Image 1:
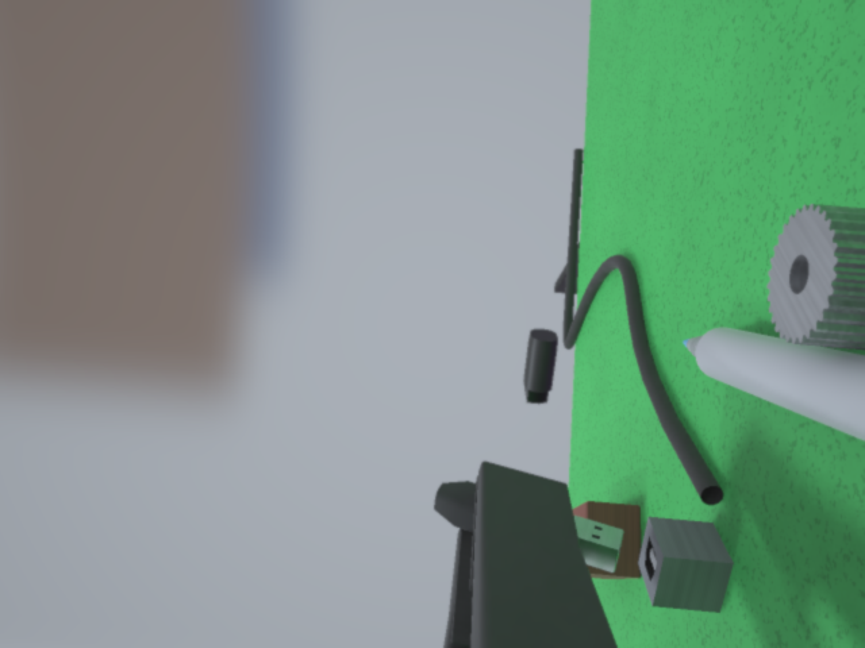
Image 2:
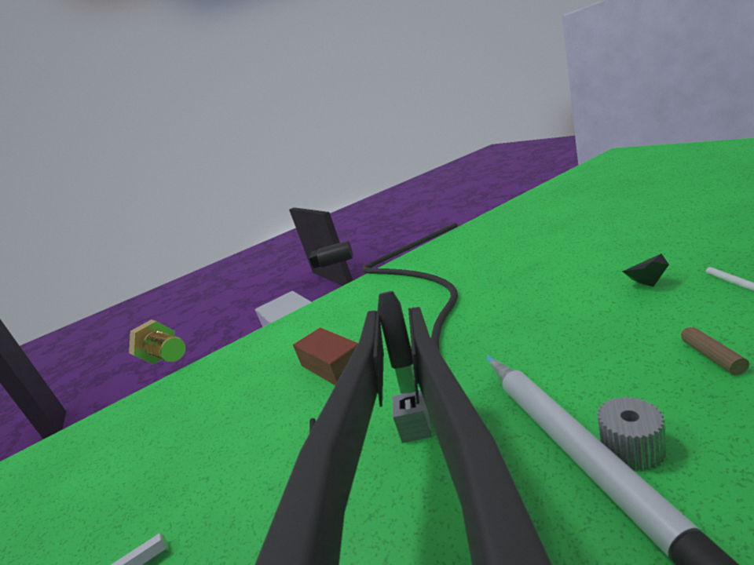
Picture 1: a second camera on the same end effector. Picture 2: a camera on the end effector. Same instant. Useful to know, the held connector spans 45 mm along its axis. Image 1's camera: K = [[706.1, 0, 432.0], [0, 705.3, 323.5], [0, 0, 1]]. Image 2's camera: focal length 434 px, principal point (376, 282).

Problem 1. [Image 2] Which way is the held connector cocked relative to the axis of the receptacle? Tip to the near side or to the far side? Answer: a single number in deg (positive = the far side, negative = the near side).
-17

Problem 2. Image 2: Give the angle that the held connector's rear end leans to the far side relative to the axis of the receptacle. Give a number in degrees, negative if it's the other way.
17

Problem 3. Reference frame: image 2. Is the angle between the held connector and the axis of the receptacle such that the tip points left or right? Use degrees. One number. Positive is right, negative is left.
-5

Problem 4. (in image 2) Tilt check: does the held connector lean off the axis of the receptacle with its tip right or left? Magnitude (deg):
5 degrees left

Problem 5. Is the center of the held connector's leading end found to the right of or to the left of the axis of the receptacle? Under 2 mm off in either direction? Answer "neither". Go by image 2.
Right

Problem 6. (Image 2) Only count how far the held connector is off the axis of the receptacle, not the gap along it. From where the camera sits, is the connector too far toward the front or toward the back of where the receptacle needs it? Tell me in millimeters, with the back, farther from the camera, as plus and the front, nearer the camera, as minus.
-2 mm

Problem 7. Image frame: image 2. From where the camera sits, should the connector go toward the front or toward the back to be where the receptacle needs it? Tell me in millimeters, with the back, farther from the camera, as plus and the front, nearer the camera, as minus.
+2 mm

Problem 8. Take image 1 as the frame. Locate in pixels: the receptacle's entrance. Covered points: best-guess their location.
(650, 560)

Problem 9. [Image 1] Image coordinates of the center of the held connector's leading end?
(618, 553)

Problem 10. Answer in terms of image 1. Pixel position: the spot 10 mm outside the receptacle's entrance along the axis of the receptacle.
(607, 556)

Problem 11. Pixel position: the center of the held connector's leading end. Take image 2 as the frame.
(409, 390)

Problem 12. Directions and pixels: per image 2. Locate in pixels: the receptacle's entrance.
(407, 403)

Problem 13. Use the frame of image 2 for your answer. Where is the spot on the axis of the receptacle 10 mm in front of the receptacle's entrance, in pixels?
(401, 385)

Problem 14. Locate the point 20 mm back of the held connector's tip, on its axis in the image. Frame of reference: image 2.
(398, 346)

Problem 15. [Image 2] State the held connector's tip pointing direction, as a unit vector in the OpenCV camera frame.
[0.23, 0.97, 0.08]

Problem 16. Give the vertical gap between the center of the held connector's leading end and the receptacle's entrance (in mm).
8

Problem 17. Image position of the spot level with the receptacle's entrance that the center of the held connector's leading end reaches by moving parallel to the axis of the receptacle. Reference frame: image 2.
(413, 404)

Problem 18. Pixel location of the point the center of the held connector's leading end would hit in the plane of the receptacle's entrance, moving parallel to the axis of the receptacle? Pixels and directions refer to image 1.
(654, 556)
